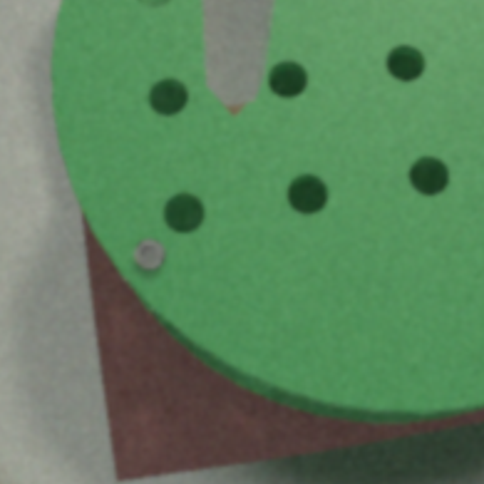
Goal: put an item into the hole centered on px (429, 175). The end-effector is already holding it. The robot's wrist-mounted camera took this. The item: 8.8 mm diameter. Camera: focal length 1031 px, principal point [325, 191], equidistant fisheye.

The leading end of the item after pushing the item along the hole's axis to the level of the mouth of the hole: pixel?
[243, 203]
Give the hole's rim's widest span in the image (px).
42 px
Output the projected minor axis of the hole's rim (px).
39 px
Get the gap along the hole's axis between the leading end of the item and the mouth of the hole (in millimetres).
56.9 mm
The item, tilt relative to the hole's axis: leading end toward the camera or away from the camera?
away
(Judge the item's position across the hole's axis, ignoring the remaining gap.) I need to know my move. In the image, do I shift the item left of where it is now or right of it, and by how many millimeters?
Right of it, 38.5 mm
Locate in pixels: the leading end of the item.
[233, 113]
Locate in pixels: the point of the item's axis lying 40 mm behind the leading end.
[237, 29]
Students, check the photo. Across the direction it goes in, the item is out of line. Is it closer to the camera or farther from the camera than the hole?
Closer
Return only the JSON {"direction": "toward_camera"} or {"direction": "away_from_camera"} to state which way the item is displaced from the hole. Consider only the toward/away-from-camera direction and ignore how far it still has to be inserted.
{"direction": "toward_camera"}
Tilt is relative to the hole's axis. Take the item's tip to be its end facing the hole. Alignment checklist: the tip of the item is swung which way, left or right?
left
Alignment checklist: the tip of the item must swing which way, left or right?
right
